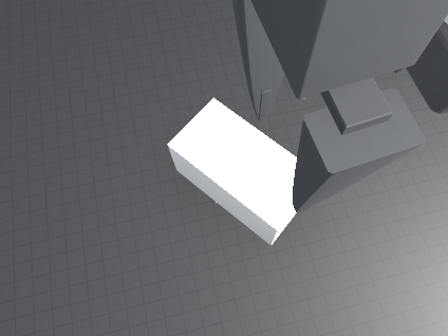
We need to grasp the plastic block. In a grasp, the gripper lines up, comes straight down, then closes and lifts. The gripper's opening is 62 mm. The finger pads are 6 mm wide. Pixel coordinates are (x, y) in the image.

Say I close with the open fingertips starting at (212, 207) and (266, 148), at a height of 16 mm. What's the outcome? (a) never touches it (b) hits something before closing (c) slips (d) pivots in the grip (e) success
e
